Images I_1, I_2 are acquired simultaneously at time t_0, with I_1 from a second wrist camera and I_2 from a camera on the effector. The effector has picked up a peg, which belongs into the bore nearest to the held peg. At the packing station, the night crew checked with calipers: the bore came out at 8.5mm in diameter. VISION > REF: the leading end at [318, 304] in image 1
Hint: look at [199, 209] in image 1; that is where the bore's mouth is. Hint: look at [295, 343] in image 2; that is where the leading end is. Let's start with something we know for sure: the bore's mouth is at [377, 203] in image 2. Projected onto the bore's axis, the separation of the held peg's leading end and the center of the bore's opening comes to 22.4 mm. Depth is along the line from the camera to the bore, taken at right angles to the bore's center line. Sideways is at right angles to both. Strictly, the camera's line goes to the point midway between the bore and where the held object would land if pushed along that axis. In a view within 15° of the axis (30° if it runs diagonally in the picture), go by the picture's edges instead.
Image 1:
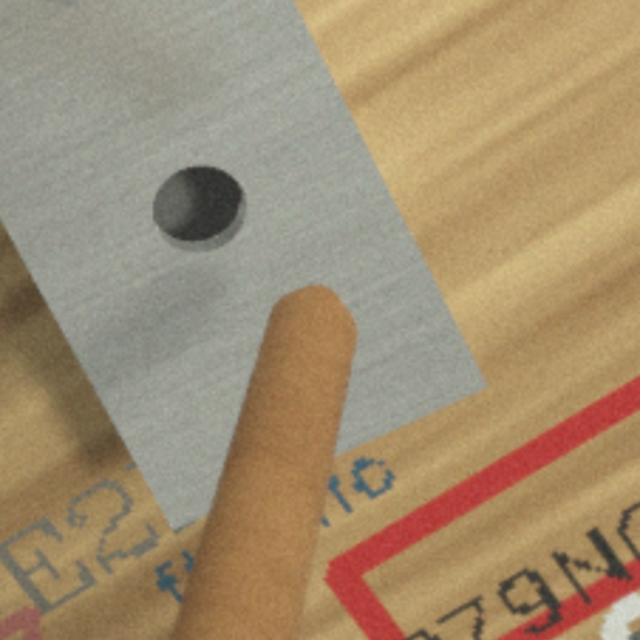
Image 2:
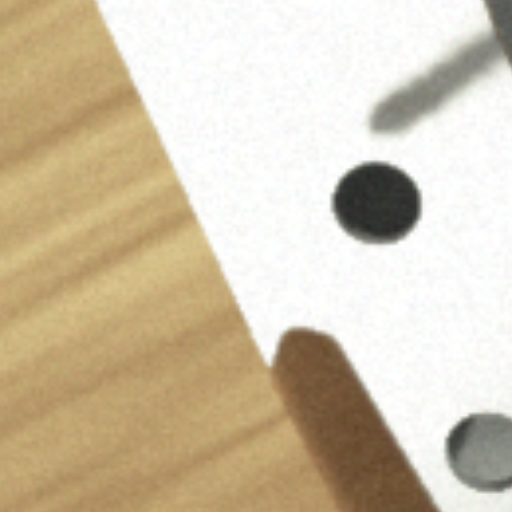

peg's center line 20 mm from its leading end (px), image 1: [281, 452]
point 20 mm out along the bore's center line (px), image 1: [255, 320]
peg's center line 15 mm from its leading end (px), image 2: [346, 435]
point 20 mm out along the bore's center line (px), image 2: [351, 305]
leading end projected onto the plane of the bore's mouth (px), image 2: [330, 225]
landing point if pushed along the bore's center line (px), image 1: [246, 181]

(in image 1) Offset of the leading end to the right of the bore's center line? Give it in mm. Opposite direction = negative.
4.9

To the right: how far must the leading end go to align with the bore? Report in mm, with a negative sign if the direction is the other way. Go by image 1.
-4.9

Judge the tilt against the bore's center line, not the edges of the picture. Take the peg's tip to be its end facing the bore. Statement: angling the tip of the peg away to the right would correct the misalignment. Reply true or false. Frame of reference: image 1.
false

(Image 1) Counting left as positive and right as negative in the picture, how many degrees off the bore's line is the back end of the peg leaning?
20°
